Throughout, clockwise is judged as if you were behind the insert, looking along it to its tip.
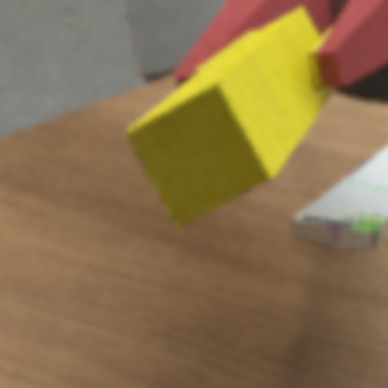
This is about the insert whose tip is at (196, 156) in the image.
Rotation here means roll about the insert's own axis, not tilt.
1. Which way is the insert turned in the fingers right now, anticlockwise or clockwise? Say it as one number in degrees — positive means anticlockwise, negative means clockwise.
-19

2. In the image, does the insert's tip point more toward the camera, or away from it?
Toward
